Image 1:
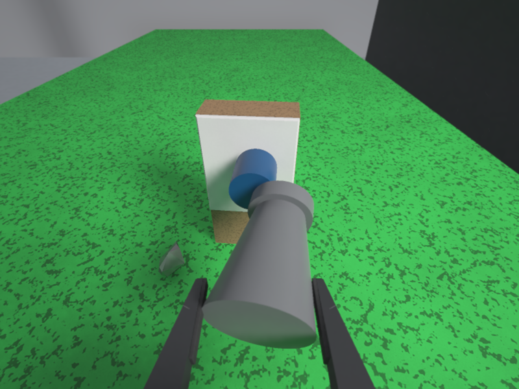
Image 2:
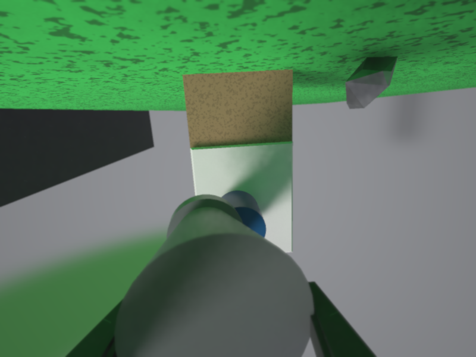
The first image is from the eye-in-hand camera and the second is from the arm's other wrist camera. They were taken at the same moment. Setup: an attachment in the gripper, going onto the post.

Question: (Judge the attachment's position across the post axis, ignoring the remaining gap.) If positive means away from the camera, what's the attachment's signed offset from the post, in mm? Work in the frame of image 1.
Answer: +3 mm
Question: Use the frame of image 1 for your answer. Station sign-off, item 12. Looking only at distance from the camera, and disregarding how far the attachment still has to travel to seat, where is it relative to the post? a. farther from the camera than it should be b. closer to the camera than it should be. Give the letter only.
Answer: a
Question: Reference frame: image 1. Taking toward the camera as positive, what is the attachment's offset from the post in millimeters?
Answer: -3 mm
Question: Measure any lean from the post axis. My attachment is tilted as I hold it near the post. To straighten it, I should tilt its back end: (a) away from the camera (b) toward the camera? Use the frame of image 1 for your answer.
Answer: b
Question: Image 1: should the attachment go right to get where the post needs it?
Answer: no
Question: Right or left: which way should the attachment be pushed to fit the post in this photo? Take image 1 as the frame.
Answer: It should be pushed to the left.
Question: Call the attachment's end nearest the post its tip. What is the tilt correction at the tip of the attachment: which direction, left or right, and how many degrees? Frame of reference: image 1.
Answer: Left, 6.6°
